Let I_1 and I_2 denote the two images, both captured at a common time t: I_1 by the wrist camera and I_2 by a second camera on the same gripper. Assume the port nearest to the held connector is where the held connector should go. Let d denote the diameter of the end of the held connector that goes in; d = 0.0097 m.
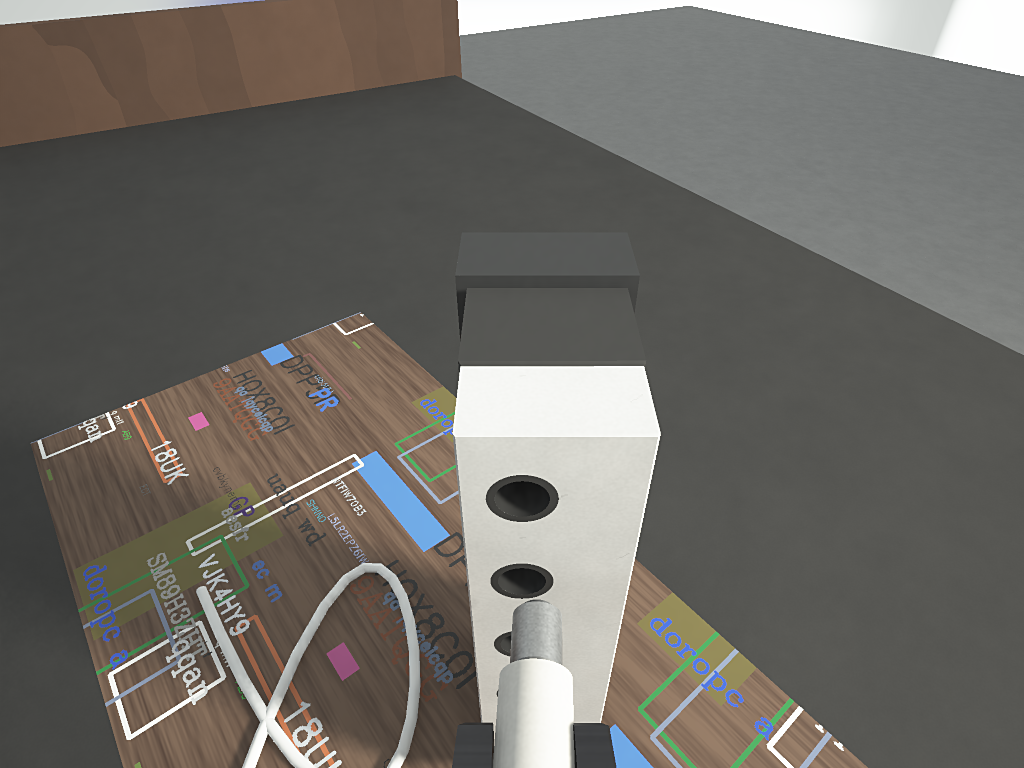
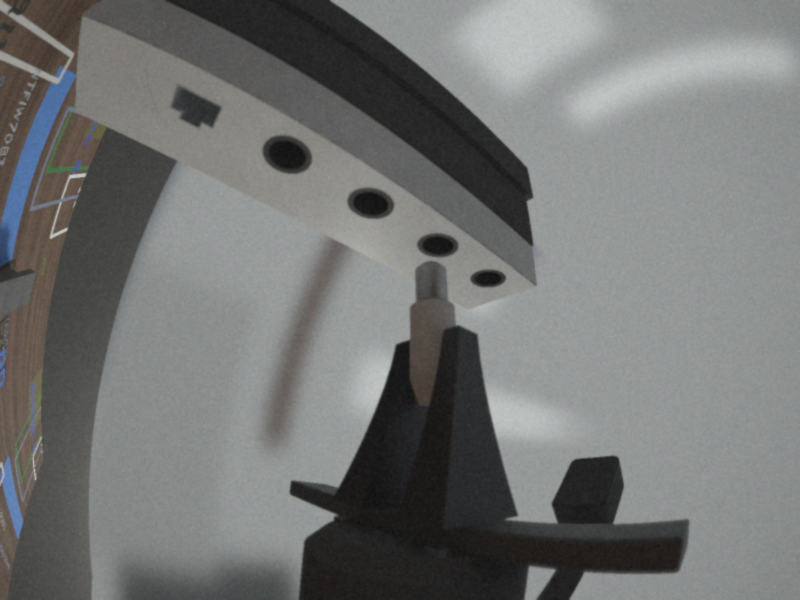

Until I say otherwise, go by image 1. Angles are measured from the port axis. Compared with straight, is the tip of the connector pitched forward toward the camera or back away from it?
The tip is pitched back away from the camera.
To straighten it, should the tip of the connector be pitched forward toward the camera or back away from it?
The tip should be pitched forward toward the camera.
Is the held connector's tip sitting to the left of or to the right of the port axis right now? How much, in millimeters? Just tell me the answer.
3.1 mm right
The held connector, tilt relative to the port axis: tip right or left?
right
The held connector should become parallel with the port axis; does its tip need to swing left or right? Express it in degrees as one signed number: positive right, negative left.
-3
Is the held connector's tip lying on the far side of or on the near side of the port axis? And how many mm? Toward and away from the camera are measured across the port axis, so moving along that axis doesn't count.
0.2 mm to the near side
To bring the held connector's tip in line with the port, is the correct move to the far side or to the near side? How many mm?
0.2 mm to the far side
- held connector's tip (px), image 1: (537, 609)
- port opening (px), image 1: (521, 581)
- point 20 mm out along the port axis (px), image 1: (522, 679)
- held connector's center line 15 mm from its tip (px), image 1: (535, 684)
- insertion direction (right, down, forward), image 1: [0.01, -0.64, 0.77]
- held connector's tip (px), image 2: (430, 266)
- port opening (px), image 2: (437, 245)
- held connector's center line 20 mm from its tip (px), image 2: (432, 327)
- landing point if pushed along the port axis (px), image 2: (431, 249)
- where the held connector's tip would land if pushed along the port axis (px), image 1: (536, 580)
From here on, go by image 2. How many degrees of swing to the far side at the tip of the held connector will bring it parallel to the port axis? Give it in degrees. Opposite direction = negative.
1
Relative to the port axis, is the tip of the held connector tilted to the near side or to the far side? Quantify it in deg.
1 degree to the near side
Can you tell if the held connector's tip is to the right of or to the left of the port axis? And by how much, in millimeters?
2.0 mm left
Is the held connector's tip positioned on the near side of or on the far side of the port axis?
far side
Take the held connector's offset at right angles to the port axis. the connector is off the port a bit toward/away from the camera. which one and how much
away, 2.4 mm
